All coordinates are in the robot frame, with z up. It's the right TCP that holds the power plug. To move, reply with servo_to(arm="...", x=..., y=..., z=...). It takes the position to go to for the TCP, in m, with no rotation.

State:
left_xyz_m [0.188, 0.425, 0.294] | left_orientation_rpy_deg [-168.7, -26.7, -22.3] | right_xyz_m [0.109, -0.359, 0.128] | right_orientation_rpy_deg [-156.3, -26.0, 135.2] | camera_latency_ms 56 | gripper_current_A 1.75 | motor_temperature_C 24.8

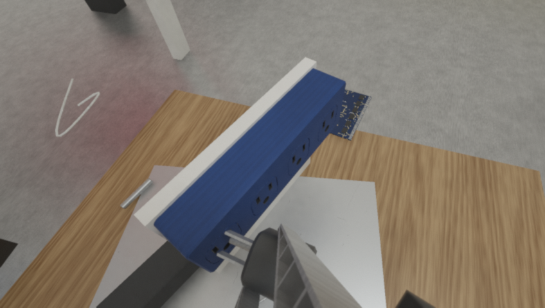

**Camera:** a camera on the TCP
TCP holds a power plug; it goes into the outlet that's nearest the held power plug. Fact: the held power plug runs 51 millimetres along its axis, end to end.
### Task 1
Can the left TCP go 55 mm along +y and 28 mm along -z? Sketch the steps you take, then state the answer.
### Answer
Now at [0.188, 0.425, 0.294]
Move by [0.000, 0.055, -0.028]
x: 0.188 + 0.000 = 0.188
y: 0.425 + 0.055 = 0.480
z: 0.294 - 0.028 = 0.266
Final answer: servo_to(arm="left", x=0.188, y=0.480, z=0.266)
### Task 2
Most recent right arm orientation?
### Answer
[-156.3, -26.0, 135.2]
